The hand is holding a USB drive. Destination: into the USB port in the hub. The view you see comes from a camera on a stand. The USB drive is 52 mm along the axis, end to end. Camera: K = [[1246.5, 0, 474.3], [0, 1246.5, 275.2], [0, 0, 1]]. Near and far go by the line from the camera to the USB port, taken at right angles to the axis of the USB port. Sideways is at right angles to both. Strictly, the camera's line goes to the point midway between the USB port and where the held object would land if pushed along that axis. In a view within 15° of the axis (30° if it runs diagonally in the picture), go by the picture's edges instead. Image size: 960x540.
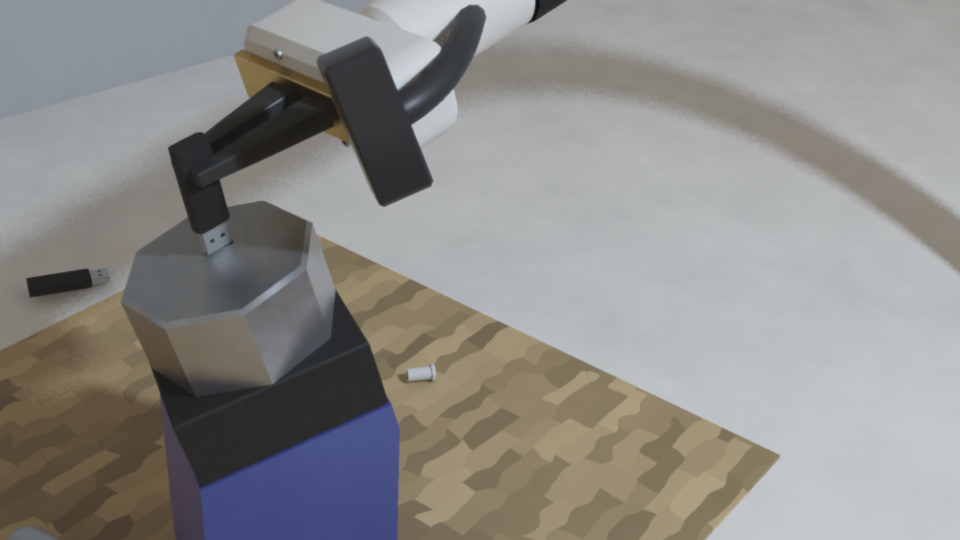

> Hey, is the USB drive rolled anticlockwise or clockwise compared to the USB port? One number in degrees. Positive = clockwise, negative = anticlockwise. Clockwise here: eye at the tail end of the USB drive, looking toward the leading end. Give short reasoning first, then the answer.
Across its leading end, its midline runs from [205, 253] to [229, 239]
Matched to the USB port, that would run from [203, 251] to [231, 242]
So it's rolled about 19° anticlockwise
Final answer: -19
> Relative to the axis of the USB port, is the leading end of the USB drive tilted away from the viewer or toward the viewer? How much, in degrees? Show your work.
If it were straight, the USB drive would be seen about 57° from end-on
It's seen about 55° from end-on
Its tail end leans 57 - 55 = 2° toward the viewer, so its leading end points away from the viewer
Final answer: Away, 2°
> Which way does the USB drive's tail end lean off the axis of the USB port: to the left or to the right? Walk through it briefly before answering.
Leading end at [217, 246]
50 mm back along its center line: [189, 147]
If it were straight, that would be at [177, 147]
The difference has a component of 10.7 px to the right
At about 2.55 px/mm, that's 10.7 / 2.55 = 4.2 mm
Its tail end leans asin(4.2 / 50) = 5° that way, so its leading end points to the left
Final answer: Right
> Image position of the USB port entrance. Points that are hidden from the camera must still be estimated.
[218, 245]
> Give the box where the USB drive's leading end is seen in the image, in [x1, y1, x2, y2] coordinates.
[202, 237, 232, 255]
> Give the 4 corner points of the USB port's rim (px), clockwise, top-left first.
[202, 248], [230, 237], [233, 243], [205, 254]
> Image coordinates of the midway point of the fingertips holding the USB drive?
[184, 174]
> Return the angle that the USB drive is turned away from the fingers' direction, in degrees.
86°
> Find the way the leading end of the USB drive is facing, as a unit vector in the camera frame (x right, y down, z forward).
[0.10, 0.77, 0.62]
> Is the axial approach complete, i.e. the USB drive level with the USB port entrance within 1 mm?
Yes
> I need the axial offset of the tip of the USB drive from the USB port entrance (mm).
0.6 mm
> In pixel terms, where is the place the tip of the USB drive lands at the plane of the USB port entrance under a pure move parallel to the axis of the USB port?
[218, 247]
